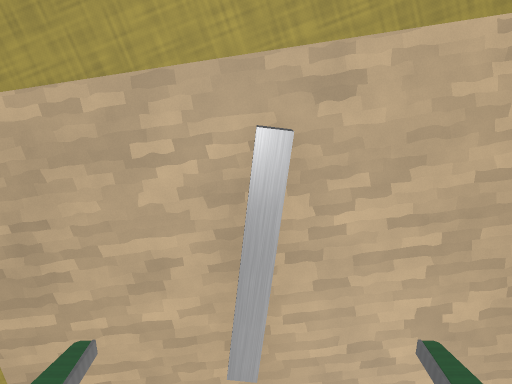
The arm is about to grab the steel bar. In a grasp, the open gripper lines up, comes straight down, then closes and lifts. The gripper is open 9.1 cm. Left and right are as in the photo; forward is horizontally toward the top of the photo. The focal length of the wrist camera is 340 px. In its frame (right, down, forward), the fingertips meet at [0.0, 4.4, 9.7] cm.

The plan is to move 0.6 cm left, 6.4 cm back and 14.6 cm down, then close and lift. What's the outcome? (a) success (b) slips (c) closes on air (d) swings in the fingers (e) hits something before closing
a

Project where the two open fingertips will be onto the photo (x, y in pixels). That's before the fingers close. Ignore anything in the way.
[187, 279] and [308, 279]

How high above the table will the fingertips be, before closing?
1.0 cm
